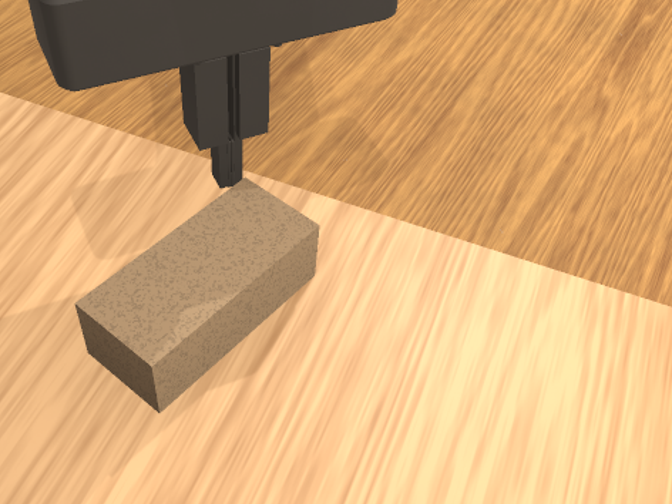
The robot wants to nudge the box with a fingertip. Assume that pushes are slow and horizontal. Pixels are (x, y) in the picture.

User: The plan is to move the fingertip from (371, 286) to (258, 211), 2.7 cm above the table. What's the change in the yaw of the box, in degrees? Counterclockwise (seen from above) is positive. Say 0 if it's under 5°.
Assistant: 31
